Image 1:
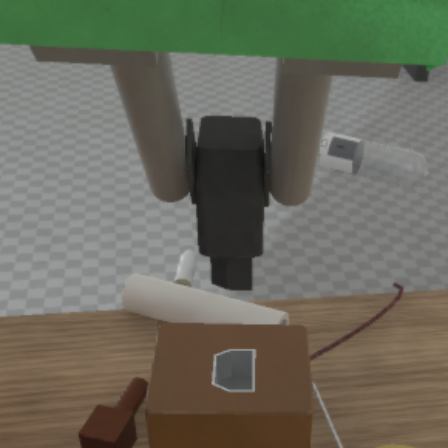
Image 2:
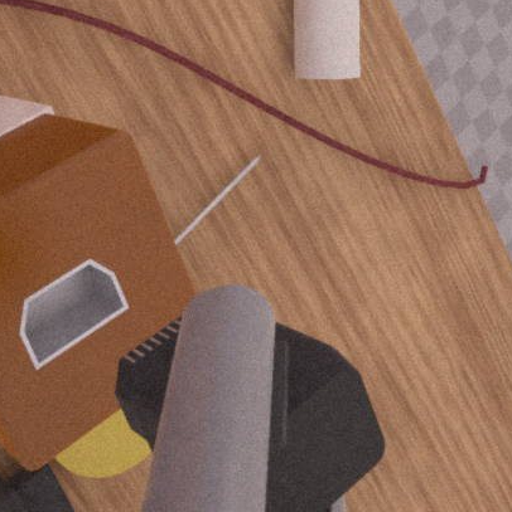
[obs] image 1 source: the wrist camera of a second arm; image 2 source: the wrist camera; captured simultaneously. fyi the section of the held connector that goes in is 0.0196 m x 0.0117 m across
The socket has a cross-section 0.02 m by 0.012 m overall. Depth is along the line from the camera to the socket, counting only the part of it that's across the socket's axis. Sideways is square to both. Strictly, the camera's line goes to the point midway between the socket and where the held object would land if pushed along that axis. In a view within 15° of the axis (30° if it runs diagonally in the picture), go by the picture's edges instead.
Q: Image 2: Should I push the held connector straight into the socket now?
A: Yes. It's lined up and straight, so guide it straight in.

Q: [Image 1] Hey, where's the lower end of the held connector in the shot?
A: [232, 271]

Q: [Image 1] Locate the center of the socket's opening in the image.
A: [234, 369]

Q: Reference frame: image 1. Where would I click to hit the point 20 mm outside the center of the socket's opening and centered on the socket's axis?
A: [233, 320]

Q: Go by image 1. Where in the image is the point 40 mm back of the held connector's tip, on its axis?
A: [230, 137]

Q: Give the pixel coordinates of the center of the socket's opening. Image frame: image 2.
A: [70, 308]

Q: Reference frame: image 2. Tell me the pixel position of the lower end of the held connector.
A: [165, 363]

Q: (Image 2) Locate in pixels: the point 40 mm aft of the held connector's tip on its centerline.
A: [312, 450]

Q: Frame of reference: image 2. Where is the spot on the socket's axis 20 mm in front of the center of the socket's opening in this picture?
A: [117, 336]

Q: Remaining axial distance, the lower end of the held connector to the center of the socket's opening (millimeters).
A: 37.3 mm

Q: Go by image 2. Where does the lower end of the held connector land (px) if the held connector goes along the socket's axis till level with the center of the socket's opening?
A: [71, 308]

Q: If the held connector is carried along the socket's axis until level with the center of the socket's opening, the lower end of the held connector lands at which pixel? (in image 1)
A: [234, 369]
